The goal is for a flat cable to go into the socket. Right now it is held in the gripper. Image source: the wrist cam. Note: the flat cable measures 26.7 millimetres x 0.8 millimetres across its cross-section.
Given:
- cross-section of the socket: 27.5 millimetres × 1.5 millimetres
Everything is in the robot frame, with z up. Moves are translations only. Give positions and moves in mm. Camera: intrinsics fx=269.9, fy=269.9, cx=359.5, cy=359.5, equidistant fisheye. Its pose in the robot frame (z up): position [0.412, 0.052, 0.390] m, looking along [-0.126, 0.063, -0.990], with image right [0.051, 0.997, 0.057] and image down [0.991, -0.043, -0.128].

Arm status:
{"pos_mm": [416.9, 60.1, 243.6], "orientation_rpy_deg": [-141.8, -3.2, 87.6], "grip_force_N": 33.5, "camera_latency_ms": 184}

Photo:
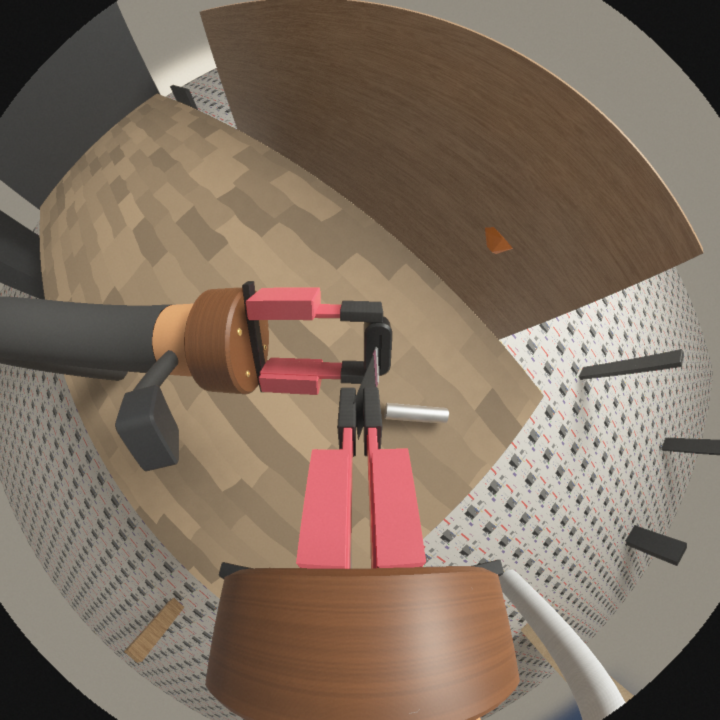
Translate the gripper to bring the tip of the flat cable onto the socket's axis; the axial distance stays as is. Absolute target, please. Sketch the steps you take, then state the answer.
Now at [416.9, 60.1, 243.6]
Move by [-1.8, 2.3, 1.6]
x: 416.9 - 1.8 = 415.1
y: 60.1 + 2.3 = 62.4
z: 243.6 + 1.6 = 245.2
Answer: [415.1, 62.4, 245.2]
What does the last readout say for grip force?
33.5 N
